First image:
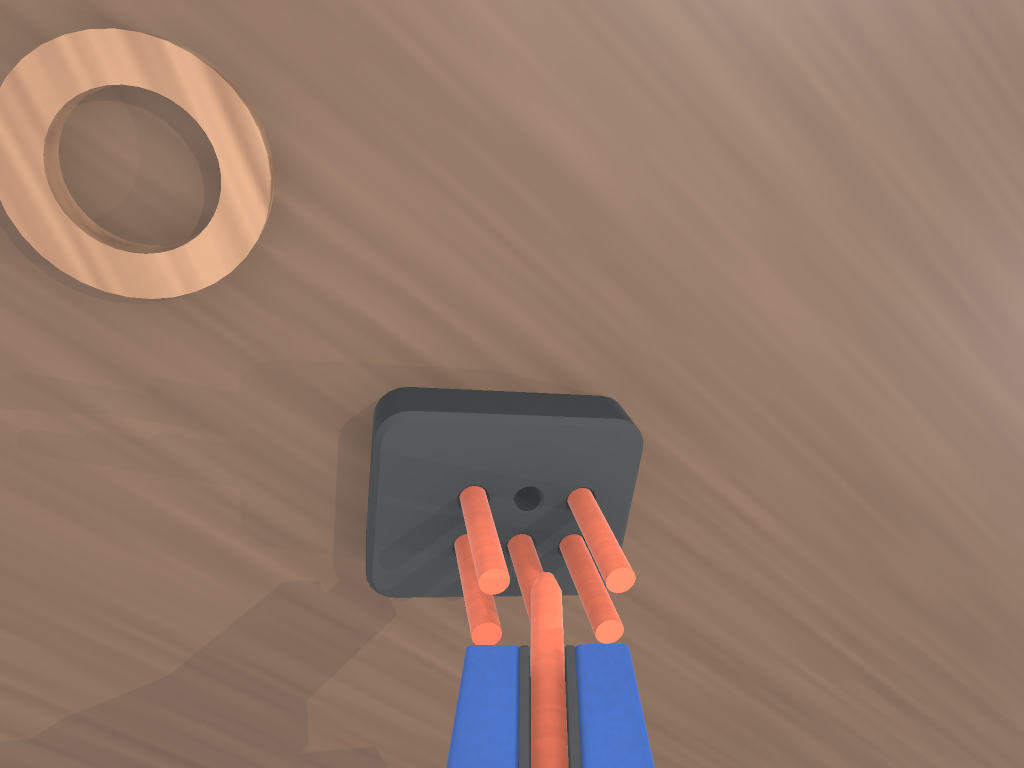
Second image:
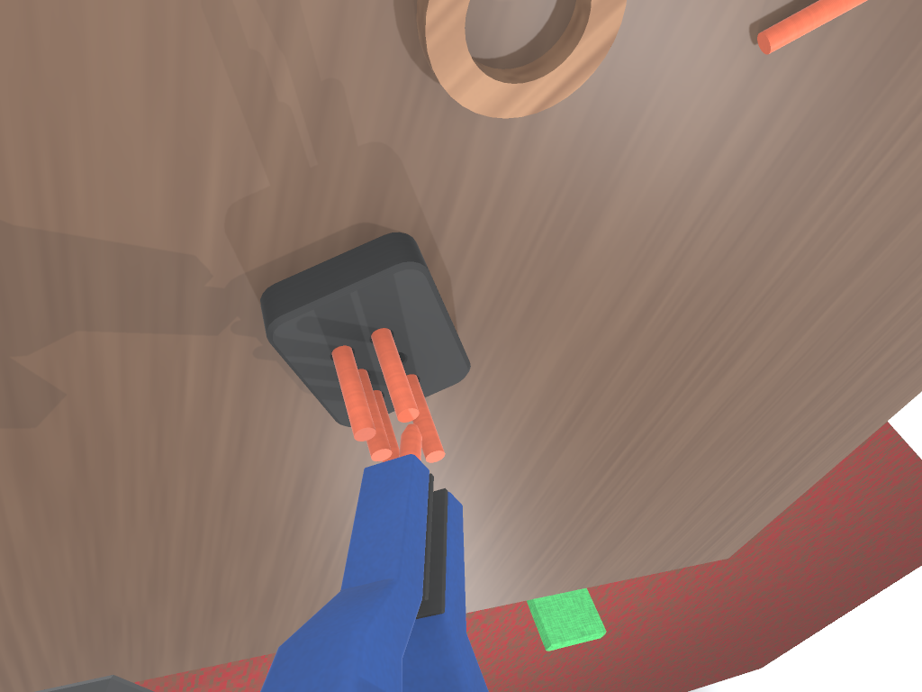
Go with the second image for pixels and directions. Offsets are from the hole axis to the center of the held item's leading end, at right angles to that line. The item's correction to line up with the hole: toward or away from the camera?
Away
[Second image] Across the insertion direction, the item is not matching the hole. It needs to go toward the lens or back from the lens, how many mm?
Back from the lens, 1 mm.
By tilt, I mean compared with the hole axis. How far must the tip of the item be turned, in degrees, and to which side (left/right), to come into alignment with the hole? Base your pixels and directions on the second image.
18.0 degrees, left
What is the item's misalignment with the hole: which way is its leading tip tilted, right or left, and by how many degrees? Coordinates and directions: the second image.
Right, 18.0 degrees
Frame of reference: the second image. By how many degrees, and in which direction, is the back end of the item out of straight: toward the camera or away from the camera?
6.8°, toward the camera
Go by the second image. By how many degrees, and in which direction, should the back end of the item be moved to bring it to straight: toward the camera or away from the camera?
6.8°, away from the camera
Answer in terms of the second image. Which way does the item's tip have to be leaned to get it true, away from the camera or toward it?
Toward
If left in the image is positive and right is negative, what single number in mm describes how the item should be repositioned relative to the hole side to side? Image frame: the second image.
-1 mm
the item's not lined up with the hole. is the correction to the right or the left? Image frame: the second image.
to the right
